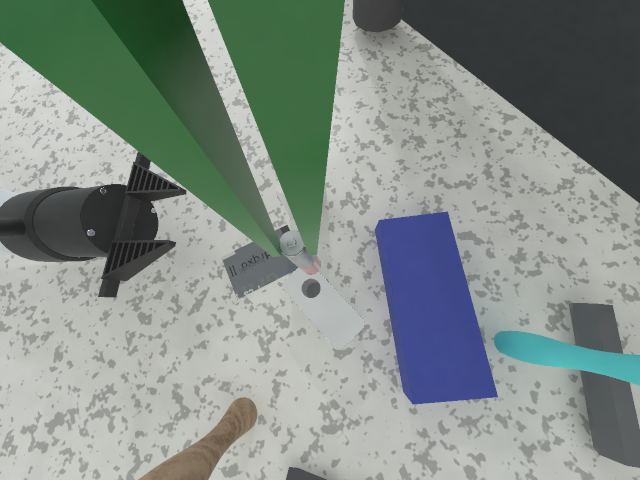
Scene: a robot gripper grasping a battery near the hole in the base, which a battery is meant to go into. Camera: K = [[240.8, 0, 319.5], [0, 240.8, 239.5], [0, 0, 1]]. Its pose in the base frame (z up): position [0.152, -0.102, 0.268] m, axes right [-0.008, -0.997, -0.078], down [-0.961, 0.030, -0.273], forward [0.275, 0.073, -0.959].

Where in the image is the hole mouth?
(311, 288)
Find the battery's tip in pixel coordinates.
(311, 264)
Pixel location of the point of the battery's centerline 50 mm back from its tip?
(291, 243)
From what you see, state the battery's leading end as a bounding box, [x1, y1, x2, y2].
[301, 255, 321, 274]
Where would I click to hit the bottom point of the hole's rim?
(310, 298)
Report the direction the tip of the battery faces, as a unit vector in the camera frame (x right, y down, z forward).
[0.17, 0.32, 0.93]
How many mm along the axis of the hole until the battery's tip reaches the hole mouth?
Can't tell exactly when looking along the axis: about 33 to 56 mm. A look from the side would help.
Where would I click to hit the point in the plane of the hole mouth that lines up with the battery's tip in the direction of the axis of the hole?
(317, 274)
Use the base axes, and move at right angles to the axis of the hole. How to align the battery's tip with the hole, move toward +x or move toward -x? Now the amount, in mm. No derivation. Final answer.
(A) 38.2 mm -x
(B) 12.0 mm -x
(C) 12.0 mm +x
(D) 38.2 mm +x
B
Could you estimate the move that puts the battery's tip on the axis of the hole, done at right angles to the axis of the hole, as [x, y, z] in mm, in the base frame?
[-12.0, 6.0, 0.0]
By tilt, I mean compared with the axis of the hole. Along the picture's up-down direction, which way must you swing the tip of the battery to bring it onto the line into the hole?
Upward
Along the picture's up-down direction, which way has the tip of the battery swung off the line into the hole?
Downward
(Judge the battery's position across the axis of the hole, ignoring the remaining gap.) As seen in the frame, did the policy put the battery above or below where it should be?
Above
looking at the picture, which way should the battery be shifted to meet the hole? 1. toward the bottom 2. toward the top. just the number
1
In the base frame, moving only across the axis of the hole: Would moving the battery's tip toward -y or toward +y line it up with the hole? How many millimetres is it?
+y, 6.0 mm
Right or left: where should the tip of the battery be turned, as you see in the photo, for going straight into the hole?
left
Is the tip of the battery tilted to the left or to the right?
The tip is tilted to the right.
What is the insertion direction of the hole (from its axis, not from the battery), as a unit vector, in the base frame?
[0.00, 0.00, -1.00]
